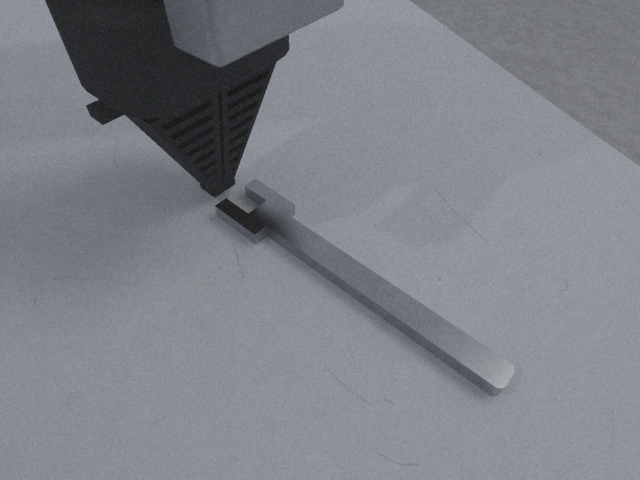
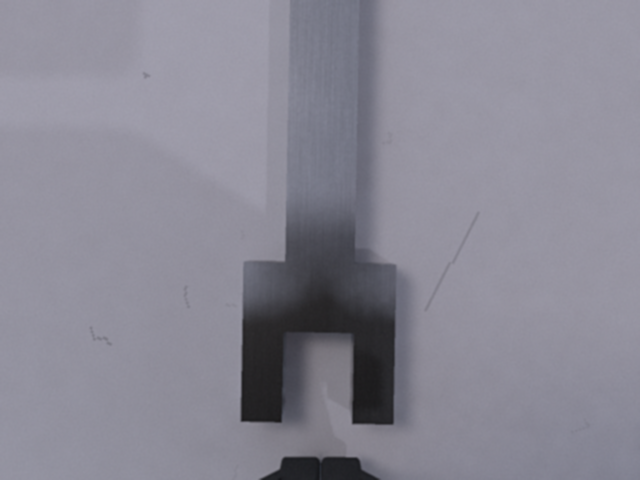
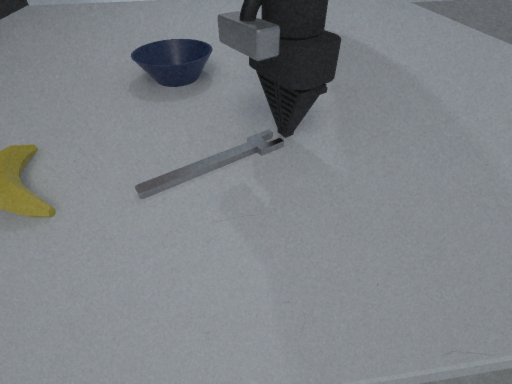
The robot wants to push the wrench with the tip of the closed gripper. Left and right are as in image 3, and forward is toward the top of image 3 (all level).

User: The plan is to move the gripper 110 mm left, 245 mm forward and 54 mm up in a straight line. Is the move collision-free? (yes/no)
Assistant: yes
